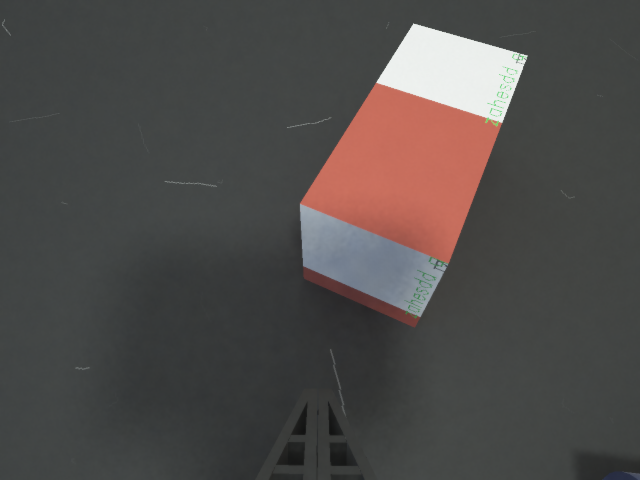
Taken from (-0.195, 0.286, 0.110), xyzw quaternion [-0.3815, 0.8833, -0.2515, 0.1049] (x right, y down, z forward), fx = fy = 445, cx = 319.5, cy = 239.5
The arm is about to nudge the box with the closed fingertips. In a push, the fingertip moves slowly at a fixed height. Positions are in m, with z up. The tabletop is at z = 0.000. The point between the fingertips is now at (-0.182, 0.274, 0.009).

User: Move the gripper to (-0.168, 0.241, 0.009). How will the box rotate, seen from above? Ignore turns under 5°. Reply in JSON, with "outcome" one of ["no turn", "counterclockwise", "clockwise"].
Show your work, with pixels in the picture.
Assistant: The push goes from (317, 415) to (374, 278).
In the picture, it goes mostly up.
The center of mass is at (414, 168). Projected to the push's height, it's at (408, 188).
The push's line passes through the center of mass.
Pushing up, through the center of mass, slides it with almost no turn.
Answer: {"outcome": "no turn"}
